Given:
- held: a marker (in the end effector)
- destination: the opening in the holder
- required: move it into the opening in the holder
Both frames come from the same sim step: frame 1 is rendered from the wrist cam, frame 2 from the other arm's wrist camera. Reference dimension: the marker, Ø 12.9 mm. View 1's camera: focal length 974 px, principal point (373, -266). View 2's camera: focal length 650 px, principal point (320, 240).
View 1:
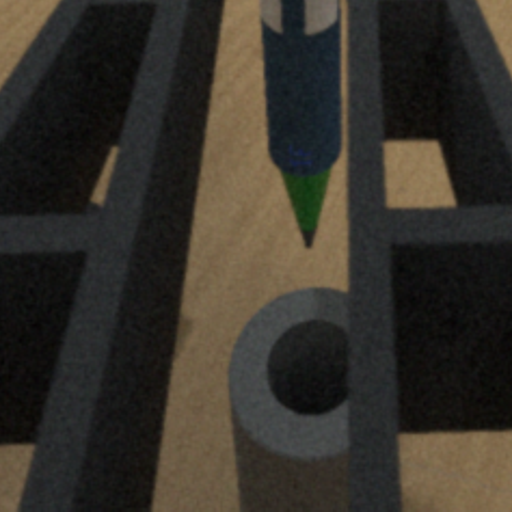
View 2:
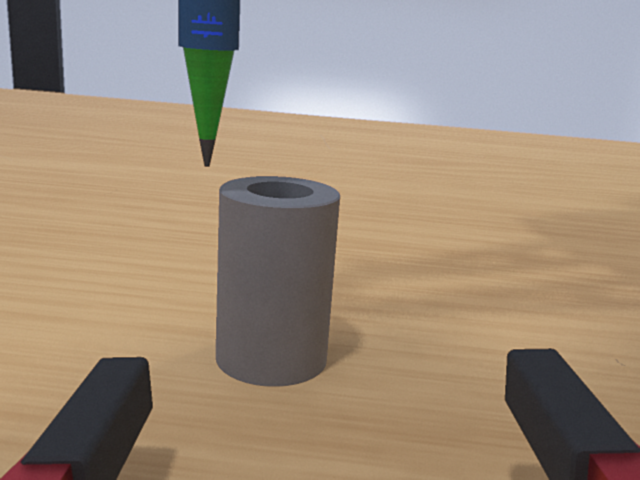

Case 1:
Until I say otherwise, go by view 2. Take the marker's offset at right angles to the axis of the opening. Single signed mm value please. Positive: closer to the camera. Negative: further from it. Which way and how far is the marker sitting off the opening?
5.8
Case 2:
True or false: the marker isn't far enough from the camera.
True
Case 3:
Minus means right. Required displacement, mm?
-17.2 mm
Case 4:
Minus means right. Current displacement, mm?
17.2 mm
